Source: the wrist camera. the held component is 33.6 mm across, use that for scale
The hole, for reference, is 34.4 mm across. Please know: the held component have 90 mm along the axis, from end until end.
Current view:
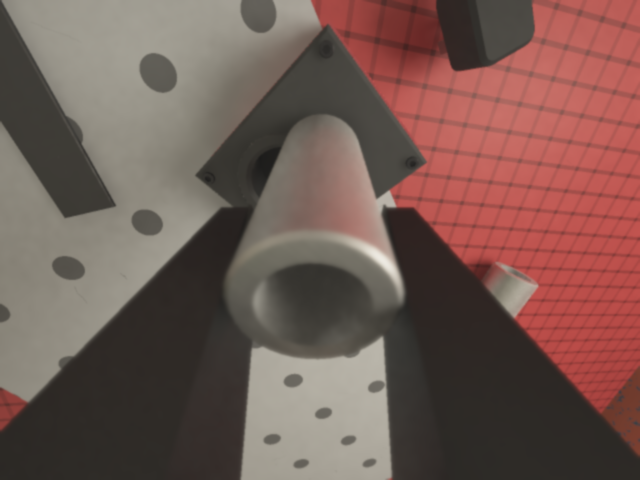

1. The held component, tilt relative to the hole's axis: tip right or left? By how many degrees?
1° left
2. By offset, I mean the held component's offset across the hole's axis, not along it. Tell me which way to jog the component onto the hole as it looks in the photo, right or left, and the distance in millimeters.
Left, 13 millimeters
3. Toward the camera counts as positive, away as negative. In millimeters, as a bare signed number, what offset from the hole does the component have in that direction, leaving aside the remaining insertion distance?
20
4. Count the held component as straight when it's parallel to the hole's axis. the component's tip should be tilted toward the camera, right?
yes
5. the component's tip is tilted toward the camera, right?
no
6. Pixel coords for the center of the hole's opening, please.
(285, 183)
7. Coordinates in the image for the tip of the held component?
(321, 155)
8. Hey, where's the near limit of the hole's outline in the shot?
(293, 149)
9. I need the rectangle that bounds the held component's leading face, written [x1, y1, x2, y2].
[283, 114, 359, 190]
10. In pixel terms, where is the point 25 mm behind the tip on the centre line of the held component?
(320, 176)
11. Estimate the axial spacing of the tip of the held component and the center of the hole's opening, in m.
0.003
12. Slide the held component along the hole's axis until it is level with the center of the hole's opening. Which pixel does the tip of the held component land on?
(322, 152)
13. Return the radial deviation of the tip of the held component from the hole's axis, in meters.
0.023
